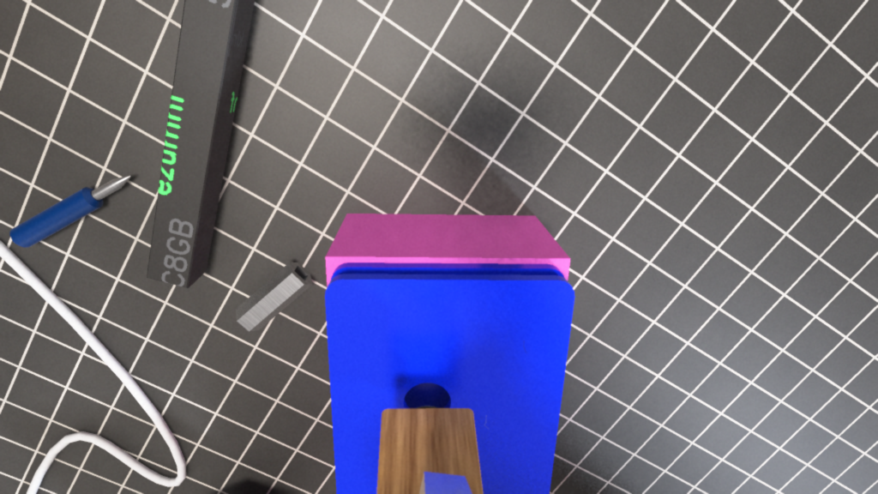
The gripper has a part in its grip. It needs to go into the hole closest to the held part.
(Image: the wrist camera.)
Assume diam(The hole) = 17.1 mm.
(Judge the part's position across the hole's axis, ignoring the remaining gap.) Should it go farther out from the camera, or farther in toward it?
Farther out from the camera, 1.3 mm.
